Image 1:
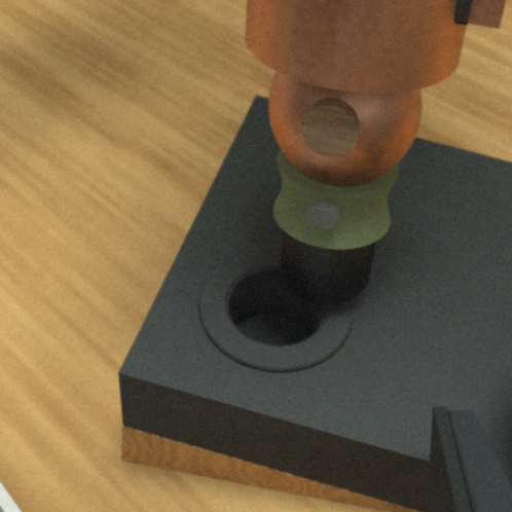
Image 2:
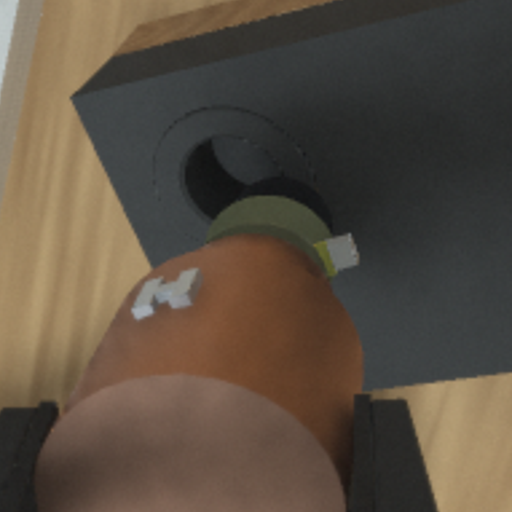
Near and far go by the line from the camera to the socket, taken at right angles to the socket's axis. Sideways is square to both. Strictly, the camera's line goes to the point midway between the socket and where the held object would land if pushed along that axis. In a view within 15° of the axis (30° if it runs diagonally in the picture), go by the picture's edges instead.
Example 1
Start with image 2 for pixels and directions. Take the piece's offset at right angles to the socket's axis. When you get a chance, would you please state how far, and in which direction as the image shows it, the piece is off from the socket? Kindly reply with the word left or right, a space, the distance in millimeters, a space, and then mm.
right 11.5 mm
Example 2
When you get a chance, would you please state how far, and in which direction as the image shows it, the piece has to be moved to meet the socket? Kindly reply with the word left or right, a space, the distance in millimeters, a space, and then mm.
left 11.5 mm
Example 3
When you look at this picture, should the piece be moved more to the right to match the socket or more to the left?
left
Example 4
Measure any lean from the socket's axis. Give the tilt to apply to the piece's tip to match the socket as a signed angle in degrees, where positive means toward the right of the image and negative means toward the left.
+4°
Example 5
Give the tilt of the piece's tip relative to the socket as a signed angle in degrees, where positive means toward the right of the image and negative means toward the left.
-4°
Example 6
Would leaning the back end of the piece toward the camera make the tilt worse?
Yes
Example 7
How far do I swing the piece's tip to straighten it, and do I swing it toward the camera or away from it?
11°, toward the camera
